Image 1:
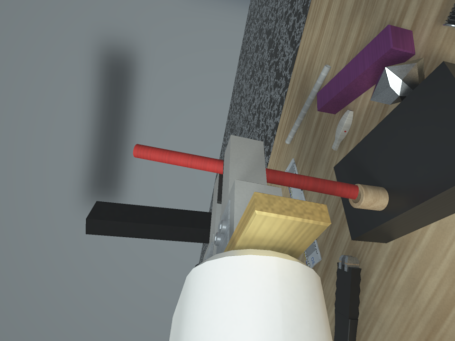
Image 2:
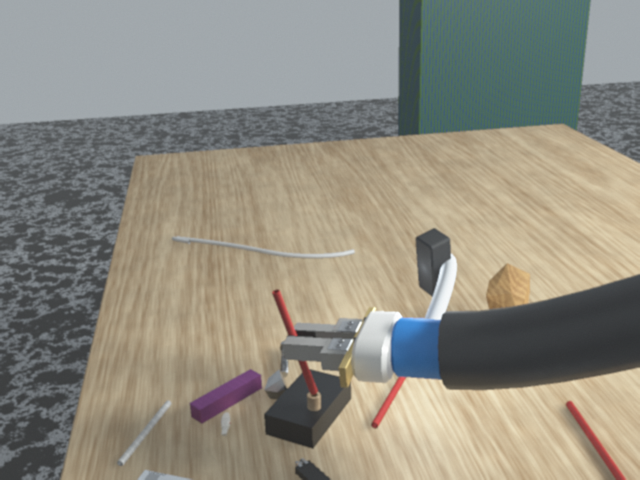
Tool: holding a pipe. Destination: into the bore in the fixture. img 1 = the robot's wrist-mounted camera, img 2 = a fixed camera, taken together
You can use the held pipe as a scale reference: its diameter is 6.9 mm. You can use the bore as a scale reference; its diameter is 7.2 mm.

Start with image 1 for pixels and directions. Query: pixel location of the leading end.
(355, 192)

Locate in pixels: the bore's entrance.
(355, 195)

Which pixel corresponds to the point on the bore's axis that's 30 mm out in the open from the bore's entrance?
(298, 188)

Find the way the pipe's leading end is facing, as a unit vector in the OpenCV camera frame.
[0.98, 0.19, -0.06]

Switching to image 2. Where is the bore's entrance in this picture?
(313, 394)

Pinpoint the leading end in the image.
(313, 392)

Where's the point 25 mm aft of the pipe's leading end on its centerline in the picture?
(305, 370)

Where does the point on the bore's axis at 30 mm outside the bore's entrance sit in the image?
(312, 365)

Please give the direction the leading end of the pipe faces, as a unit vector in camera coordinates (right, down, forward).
[0.28, 0.85, 0.45]

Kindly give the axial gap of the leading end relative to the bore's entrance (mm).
1

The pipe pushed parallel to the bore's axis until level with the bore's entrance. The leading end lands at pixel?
(313, 393)

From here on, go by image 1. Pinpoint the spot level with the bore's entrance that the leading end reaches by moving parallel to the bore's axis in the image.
(358, 192)

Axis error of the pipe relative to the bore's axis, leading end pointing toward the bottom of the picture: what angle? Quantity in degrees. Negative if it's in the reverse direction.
4

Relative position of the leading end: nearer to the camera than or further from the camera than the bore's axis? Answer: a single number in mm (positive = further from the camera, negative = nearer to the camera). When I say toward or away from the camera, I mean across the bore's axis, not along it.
-1

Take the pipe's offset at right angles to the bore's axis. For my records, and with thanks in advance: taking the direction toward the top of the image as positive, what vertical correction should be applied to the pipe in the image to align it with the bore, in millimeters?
-2 mm

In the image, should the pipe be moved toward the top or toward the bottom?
Bottom

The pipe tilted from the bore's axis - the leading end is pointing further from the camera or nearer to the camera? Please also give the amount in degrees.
15° nearer

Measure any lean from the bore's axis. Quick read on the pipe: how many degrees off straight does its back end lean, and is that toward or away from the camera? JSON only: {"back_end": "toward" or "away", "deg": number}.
{"back_end": "away", "deg": 15}
